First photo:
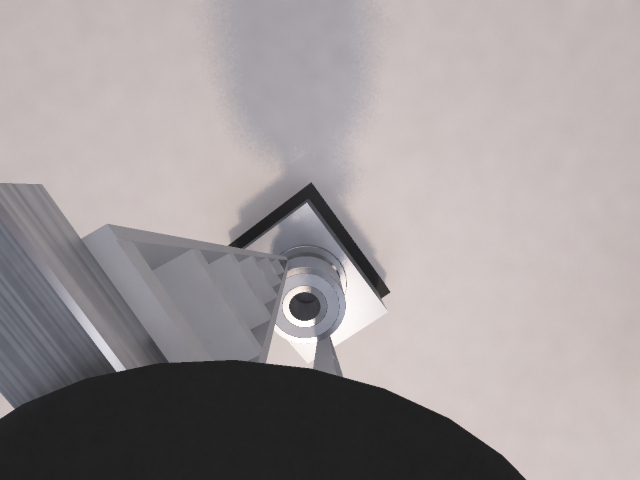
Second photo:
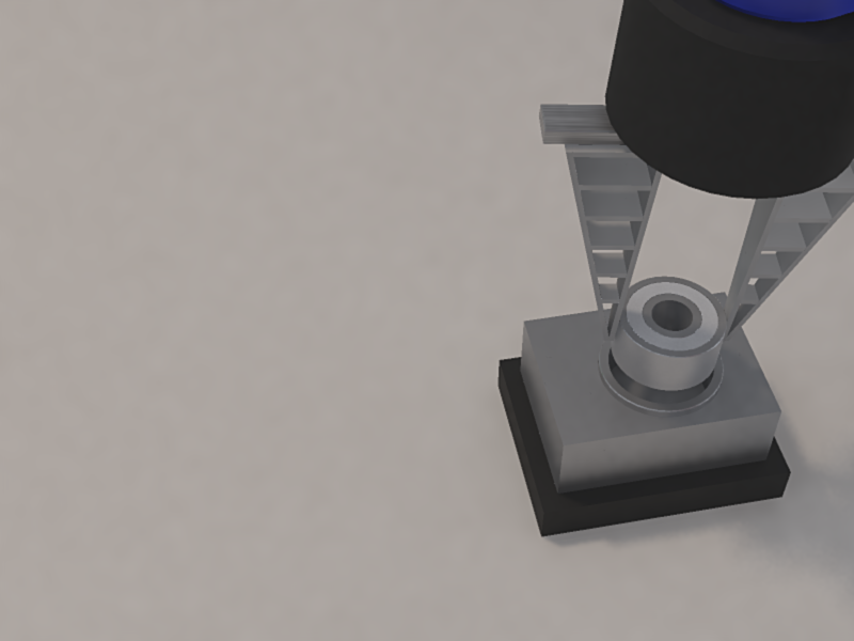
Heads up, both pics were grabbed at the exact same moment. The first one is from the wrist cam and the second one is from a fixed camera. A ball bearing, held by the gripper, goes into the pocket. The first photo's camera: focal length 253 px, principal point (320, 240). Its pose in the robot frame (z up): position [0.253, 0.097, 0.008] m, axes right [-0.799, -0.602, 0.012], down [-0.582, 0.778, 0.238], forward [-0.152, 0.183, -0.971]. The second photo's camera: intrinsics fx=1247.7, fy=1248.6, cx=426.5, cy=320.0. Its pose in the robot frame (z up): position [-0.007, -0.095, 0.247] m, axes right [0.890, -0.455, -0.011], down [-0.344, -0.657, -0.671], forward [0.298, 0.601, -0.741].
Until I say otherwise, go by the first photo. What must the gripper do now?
It's lined up and straight, so slide it straight in.
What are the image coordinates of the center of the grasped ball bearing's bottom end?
(306, 290)
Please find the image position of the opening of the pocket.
(306, 284)
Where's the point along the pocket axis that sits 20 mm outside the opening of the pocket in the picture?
(305, 300)
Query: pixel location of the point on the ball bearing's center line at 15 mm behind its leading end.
(305, 302)
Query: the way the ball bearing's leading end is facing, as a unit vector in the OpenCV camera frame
[-0.01, -0.20, 0.98]
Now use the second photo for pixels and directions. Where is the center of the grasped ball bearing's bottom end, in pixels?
(663, 348)
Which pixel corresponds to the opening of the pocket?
(661, 362)
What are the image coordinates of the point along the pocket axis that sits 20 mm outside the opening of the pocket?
(667, 329)
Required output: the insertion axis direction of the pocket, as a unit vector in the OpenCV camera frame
[0.01, 0.67, 0.74]
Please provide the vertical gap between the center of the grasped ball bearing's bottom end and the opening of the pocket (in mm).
8.5
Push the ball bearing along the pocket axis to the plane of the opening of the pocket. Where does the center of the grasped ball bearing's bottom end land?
(661, 362)
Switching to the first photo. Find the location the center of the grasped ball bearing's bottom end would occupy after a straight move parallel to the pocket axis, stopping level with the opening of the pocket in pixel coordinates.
(306, 284)
